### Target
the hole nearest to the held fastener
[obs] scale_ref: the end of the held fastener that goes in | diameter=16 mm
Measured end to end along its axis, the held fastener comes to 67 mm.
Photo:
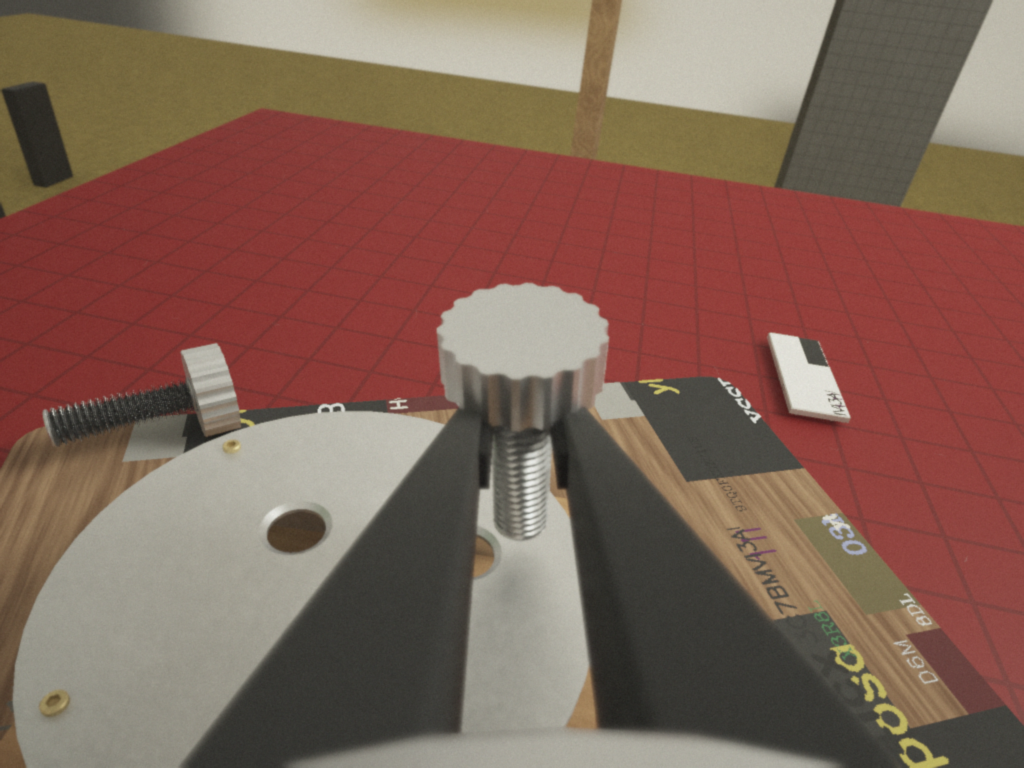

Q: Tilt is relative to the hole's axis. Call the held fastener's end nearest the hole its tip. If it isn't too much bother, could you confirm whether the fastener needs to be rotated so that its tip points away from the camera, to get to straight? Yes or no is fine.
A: No
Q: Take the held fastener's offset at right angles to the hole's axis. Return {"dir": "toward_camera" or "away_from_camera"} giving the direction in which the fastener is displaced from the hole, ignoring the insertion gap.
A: {"dir": "away_from_camera"}
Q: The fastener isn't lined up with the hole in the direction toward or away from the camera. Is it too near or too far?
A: Too far
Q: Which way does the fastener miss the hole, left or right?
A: right
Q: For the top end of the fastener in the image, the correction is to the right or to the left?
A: right
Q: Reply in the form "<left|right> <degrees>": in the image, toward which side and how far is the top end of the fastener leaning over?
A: left 5
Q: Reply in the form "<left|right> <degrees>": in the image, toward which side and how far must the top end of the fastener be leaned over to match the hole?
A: right 5
